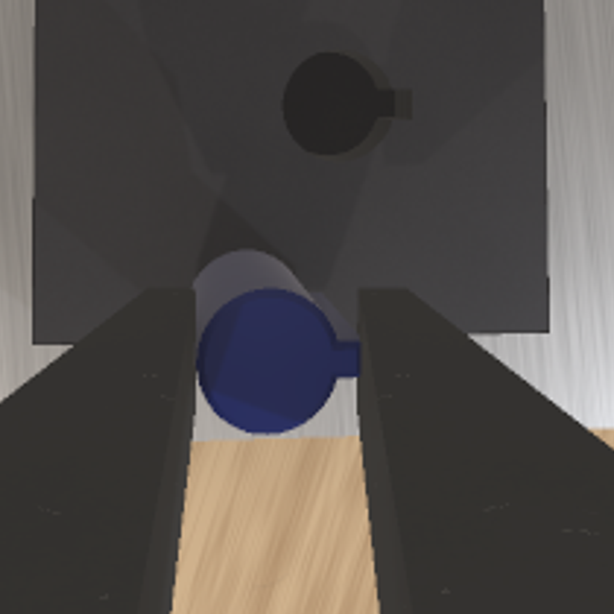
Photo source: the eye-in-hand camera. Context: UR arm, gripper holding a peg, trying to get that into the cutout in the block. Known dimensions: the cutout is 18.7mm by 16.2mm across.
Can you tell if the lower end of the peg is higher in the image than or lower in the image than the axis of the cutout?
lower
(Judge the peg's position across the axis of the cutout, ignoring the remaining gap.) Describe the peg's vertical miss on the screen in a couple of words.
Too far down
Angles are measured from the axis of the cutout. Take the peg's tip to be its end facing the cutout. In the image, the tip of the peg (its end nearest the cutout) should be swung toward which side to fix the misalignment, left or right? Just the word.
right
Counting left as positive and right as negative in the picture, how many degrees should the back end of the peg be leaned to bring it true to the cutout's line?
3°
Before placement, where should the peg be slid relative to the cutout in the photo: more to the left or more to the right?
It should be slid more to the right.
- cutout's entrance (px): [338, 105]
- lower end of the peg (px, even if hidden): [244, 307]
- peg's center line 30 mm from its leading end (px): [264, 351]
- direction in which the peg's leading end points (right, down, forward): [-0.14, 0.07, 0.99]
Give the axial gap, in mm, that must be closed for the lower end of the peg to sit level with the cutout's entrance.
Can't tell exactly from nearly end-on: about 0 to 10 mm. A side view would help.
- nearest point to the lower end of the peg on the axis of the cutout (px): [341, 105]
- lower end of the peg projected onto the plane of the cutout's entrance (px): [243, 302]
